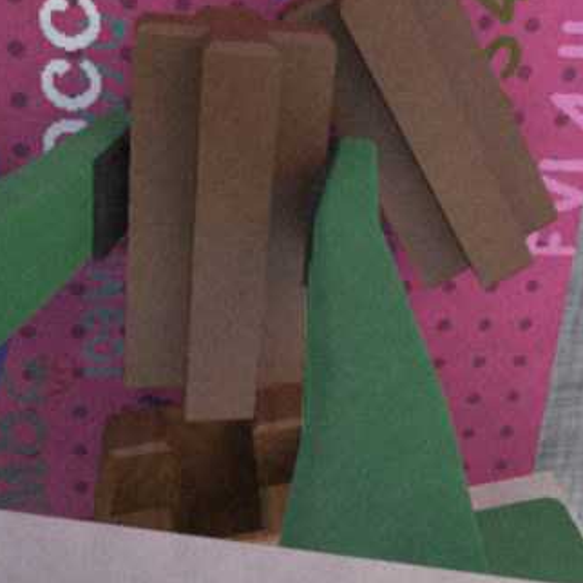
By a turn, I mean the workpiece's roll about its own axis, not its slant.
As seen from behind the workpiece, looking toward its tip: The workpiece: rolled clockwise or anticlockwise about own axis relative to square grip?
Anticlockwise
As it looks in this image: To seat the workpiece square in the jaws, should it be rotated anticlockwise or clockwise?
Clockwise
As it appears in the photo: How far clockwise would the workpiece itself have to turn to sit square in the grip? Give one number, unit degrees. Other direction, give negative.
+16
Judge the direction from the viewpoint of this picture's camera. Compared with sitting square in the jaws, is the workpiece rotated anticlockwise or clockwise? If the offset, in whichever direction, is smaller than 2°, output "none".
Anticlockwise
